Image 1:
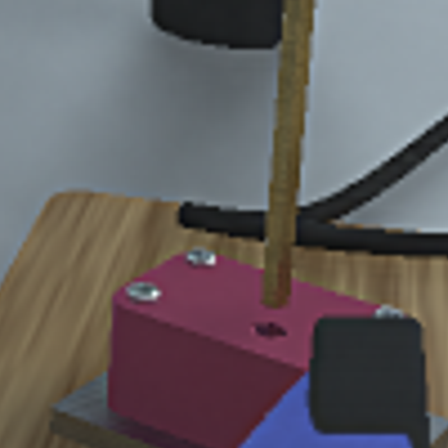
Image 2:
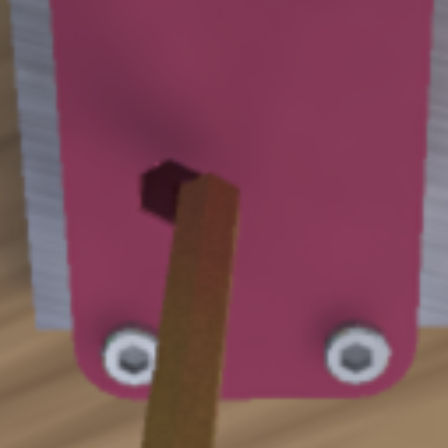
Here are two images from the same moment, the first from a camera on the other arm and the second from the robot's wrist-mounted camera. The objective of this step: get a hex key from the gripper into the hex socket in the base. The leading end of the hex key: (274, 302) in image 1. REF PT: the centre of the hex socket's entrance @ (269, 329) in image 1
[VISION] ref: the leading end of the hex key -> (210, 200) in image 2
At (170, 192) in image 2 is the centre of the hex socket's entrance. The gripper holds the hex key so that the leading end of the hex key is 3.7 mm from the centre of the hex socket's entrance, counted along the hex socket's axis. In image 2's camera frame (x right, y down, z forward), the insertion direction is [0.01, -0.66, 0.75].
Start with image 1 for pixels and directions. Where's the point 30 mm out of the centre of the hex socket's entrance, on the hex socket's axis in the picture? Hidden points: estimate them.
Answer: (285, 172)

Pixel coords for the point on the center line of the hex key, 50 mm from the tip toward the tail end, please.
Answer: (296, 37)

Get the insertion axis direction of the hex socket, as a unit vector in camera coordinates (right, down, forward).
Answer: [-0.11, 0.96, 0.25]

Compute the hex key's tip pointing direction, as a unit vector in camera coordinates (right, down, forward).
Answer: [-0.09, 0.95, 0.30]

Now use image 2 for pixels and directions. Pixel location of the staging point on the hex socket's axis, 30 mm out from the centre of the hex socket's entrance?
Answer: (159, 383)

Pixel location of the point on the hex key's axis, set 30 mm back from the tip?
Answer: (184, 397)

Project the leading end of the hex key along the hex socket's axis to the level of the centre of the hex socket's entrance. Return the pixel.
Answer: (210, 179)

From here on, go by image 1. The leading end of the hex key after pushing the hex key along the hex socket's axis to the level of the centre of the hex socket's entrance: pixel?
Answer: (273, 321)

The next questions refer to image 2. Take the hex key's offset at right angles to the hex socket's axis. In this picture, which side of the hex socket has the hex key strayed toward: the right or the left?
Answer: It has strayed toward the right.

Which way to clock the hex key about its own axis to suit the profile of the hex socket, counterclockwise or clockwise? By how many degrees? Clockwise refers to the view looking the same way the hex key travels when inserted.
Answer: counterclockwise, 1°

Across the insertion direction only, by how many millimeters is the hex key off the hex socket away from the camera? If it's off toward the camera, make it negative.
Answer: -1.4 mm

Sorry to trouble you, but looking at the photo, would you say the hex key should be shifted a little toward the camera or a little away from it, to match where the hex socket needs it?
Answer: away

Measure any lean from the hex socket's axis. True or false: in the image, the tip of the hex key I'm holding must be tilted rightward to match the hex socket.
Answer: False

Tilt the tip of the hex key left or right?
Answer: Left

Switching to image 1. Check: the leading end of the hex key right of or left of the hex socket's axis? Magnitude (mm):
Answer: right, 0.5 mm
